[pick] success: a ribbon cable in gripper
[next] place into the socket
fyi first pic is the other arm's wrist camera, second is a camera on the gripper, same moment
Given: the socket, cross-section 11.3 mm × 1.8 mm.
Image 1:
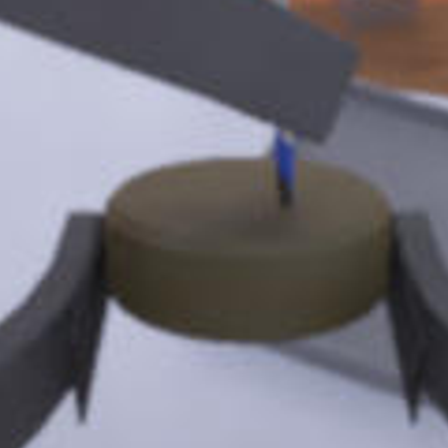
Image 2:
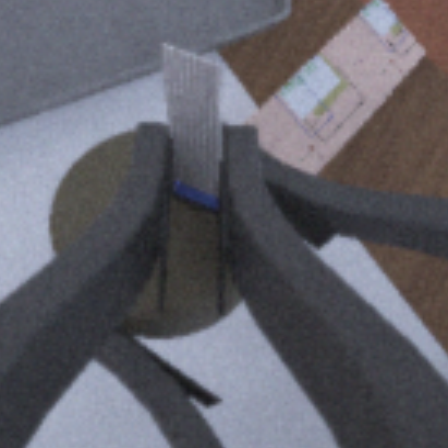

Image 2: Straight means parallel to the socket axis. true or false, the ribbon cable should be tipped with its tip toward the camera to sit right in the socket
true
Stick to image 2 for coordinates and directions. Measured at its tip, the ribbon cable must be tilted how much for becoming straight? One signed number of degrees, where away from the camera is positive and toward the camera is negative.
-2.0°
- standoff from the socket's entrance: 0.0015 m
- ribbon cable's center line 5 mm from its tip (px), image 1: (284, 167)
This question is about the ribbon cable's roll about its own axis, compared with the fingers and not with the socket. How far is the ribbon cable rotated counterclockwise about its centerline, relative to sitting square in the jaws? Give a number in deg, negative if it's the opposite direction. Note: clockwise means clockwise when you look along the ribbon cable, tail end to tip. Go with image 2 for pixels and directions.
-23.1
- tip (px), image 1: (285, 196)
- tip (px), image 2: (197, 207)
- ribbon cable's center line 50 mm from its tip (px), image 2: (191, 83)
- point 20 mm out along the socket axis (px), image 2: (177, 152)
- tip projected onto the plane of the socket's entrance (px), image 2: (197, 210)
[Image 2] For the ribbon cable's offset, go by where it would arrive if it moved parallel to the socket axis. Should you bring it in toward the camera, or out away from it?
Out away from it
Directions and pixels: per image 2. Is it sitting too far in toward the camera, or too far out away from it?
Too far in toward the camera
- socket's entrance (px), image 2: (179, 197)
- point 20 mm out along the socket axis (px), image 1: (286, 77)
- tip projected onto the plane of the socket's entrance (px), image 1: (284, 205)
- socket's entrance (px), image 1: (285, 195)
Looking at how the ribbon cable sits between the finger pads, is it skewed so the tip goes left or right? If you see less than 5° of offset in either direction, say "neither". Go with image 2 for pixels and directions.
neither
